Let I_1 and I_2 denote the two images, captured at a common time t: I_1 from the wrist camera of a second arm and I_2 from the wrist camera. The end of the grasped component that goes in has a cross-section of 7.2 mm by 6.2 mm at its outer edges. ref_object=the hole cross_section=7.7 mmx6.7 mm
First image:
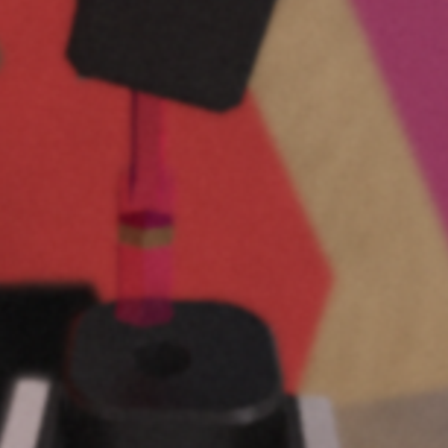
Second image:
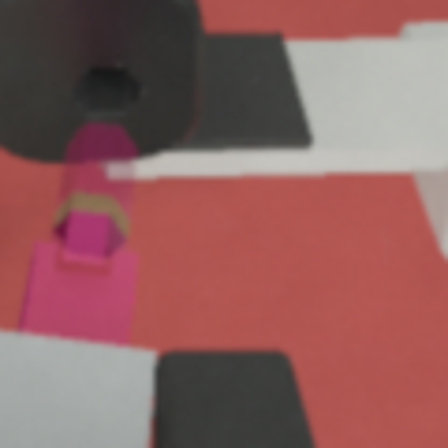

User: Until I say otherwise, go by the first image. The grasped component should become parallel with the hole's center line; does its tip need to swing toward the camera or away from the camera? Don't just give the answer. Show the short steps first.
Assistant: If it were straight, the grasped component would be seen about 55° from end-on
It's seen about 64° from end-on
Its rear end leans 64 - 55 = 9° away from the camera, so its tip points toward the camera
Final answer: away
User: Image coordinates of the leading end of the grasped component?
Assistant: (144, 314)
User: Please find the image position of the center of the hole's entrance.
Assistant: (160, 357)
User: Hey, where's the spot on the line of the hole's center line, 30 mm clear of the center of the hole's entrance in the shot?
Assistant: (168, 123)
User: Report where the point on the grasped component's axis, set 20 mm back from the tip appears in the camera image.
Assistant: (148, 148)
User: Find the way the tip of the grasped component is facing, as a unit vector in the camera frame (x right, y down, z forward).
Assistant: [-0.02, 0.95, 0.32]
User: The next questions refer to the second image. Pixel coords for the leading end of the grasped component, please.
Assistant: (103, 145)
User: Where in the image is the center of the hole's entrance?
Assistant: (107, 91)
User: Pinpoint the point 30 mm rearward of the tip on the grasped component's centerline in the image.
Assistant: (63, 406)
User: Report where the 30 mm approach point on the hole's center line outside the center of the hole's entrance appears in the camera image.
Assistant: (123, 333)
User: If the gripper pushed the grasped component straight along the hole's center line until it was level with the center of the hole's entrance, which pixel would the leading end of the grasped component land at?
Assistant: (100, 106)
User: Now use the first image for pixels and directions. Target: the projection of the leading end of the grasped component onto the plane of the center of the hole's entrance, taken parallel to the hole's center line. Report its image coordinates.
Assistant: (143, 353)
